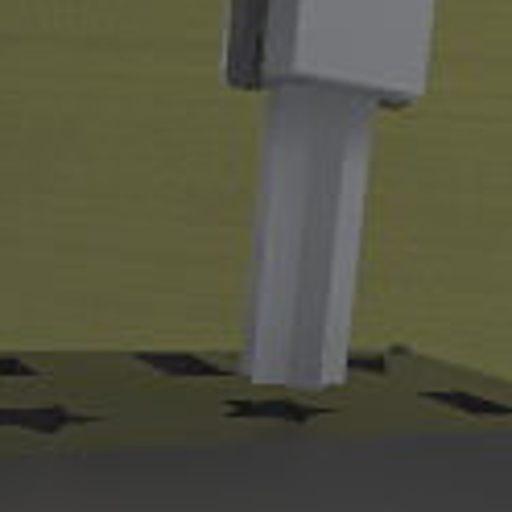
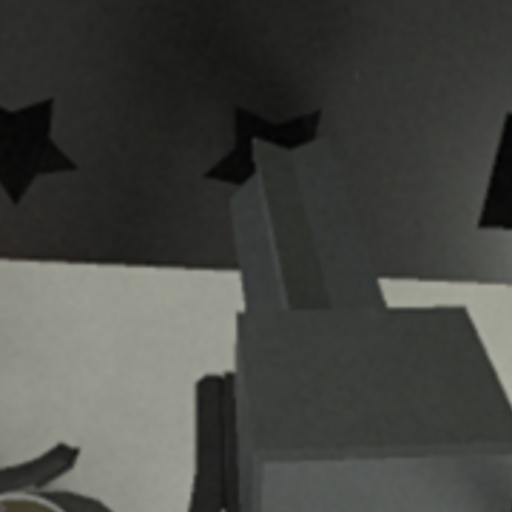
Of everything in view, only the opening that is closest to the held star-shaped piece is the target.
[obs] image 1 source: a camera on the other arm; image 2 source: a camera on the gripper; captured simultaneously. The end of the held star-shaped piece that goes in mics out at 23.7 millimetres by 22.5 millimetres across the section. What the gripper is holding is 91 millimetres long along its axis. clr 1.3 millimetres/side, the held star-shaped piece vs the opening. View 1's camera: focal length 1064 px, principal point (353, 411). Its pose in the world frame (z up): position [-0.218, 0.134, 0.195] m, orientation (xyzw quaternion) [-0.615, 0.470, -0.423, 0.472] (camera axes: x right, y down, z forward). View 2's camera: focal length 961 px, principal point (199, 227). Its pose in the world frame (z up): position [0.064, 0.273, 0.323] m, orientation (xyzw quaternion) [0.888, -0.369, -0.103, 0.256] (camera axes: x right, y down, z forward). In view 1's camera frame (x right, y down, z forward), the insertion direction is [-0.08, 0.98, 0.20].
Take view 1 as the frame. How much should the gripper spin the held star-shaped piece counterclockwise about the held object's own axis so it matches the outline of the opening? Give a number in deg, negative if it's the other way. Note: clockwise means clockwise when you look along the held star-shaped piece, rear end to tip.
-4

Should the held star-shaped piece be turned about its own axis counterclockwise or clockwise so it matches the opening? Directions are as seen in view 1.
Clockwise

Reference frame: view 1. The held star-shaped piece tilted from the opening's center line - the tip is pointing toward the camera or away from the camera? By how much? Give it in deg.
Toward, 1°

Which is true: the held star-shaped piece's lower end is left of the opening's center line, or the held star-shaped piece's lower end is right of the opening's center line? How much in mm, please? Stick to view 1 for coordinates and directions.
Right, 3.0 mm

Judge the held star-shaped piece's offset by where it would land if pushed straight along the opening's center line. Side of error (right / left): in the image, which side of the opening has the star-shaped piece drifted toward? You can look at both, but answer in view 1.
Right
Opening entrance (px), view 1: (275, 409)
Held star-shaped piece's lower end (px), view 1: (290, 380)
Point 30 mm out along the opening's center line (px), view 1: (283, 275)
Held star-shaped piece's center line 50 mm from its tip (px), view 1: (313, 153)
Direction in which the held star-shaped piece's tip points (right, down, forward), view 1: [-0.11, 0.98, 0.18]
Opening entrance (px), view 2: (272, 160)
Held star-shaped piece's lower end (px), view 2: (287, 181)
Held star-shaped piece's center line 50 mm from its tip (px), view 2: (327, 336)
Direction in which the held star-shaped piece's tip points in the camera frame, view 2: [-0.05, -0.53, 0.85]
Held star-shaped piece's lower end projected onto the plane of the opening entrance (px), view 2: (285, 165)
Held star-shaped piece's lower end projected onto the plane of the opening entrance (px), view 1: (288, 409)
